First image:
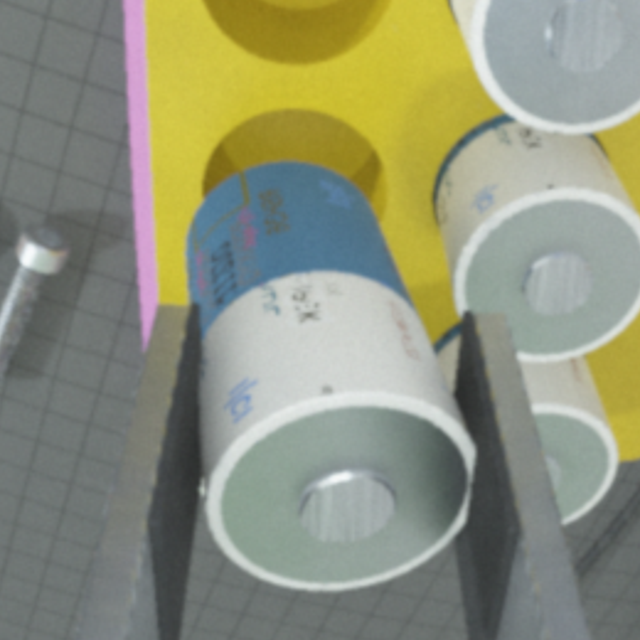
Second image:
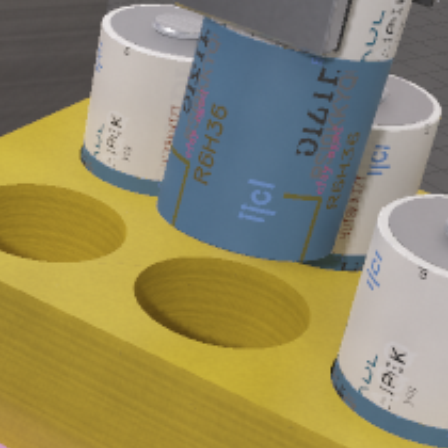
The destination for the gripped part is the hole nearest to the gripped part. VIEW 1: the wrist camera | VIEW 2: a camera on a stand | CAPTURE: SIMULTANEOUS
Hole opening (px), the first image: [294, 193]
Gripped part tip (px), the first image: [283, 247]
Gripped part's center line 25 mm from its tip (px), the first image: [309, 354]
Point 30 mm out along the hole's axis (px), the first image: [288, 307]
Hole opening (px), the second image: [221, 300]
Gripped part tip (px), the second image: [243, 226]
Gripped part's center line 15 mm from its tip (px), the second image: [272, 126]
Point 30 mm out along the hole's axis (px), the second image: [264, 114]
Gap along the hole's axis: 13.5 mm
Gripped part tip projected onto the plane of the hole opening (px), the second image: [225, 306]
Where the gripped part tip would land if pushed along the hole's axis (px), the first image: [286, 201]

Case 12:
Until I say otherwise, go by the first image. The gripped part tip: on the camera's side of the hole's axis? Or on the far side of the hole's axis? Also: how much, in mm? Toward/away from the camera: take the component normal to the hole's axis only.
1.3 mm to the far side

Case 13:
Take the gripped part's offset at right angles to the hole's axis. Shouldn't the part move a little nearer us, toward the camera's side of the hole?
Yes

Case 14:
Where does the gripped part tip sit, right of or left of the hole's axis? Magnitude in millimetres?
1.2 mm left

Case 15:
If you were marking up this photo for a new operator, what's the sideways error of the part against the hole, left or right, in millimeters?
Left, 1.2 mm

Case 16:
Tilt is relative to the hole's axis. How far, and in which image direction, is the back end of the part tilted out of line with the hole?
8.5° to the right

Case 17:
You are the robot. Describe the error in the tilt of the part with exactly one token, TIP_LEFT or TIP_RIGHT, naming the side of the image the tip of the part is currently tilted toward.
TIP_LEFT

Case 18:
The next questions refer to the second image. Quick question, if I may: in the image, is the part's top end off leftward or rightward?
It is off 2.7° rightward.

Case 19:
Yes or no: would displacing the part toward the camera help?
No
